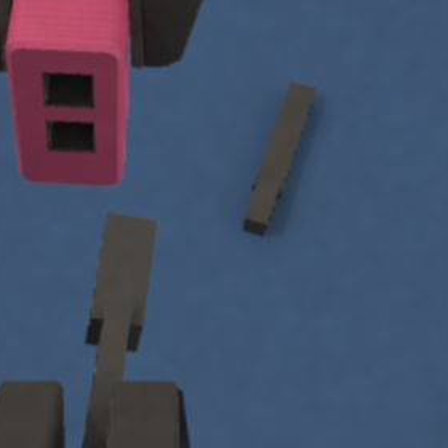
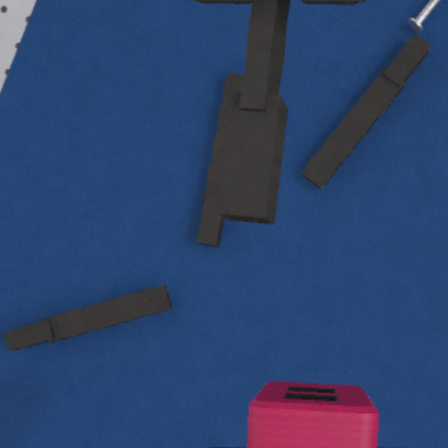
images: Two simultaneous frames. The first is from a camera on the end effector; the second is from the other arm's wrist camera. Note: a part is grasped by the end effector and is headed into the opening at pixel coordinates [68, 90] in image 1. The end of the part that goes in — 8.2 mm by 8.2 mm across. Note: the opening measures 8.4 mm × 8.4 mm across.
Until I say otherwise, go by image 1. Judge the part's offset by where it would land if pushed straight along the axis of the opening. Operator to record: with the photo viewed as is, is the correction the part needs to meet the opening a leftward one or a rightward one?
Leftward

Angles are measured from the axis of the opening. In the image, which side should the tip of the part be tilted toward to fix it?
Left

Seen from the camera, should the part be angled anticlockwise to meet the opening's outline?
Yes

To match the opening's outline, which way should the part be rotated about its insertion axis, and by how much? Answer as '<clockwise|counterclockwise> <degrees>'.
counterclockwise 7

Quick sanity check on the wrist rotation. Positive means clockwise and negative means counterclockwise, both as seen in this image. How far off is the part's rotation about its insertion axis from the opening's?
7°
